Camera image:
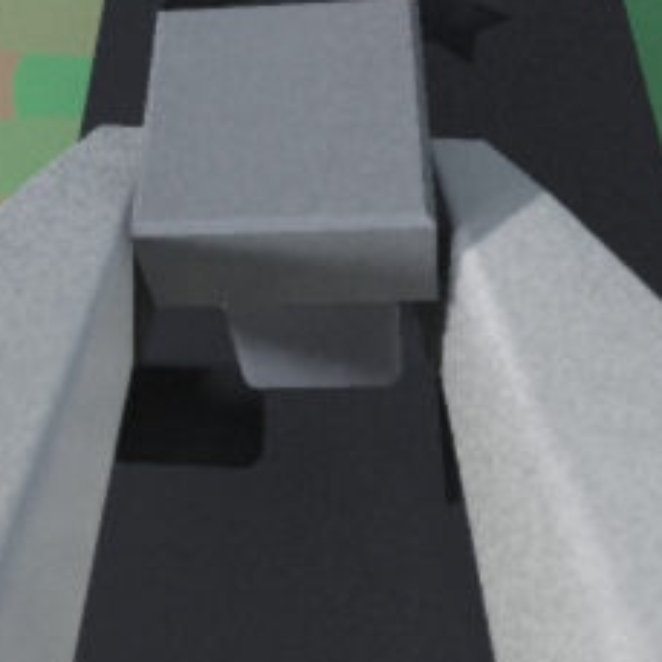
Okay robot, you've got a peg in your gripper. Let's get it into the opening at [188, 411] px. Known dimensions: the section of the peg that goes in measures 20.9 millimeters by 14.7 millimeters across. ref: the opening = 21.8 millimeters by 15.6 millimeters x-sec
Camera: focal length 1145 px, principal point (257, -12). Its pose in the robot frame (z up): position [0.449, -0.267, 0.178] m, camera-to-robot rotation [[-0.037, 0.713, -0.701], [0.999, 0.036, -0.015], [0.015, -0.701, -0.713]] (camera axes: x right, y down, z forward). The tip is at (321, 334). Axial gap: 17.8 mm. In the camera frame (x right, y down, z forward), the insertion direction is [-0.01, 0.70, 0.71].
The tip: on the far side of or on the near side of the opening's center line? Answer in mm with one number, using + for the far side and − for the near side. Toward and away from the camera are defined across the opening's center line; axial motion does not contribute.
+3

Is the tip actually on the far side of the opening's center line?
Yes

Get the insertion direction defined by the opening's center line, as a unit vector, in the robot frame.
[0.00, 0.00, -1.00]

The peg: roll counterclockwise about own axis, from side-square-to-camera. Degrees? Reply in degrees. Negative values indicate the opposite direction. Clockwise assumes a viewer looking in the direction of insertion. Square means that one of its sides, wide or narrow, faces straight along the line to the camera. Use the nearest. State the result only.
-9

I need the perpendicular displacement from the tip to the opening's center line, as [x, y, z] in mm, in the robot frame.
[3.4, -18.1, 0.0]

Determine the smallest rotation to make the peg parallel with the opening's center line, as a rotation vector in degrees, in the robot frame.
[-8, -1, 0]

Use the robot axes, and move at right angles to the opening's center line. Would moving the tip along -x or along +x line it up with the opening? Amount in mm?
3 mm +x
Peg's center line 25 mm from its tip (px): (305, 236)
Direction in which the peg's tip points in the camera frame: [0.12, 0.69, 0.72]
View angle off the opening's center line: 24 deg
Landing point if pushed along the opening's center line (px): (314, 393)
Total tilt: 8 deg
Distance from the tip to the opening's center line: 18 mm
